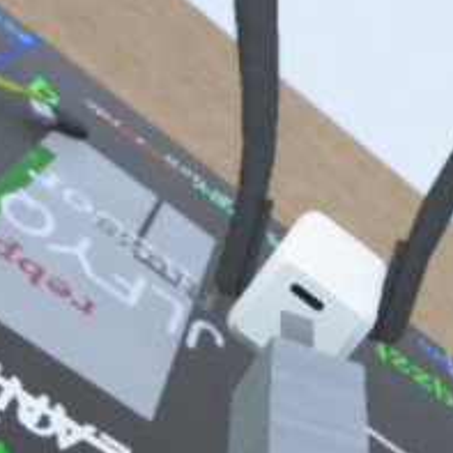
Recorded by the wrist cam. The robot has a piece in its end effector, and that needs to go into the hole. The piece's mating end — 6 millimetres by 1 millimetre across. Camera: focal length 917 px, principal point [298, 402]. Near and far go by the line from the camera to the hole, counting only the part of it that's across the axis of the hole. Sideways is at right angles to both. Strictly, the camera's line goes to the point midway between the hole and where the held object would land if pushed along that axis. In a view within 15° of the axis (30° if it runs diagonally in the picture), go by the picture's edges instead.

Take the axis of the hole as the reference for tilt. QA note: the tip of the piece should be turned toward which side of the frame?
Right
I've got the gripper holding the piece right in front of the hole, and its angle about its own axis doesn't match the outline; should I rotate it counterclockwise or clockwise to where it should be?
Rotate it 8° clockwise.
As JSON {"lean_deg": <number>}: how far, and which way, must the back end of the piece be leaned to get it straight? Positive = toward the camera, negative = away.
{"lean_deg": 23}
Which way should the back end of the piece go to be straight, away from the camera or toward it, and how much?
Toward the camera, 23 degrees.
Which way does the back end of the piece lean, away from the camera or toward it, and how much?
Away from the camera, 23 degrees.
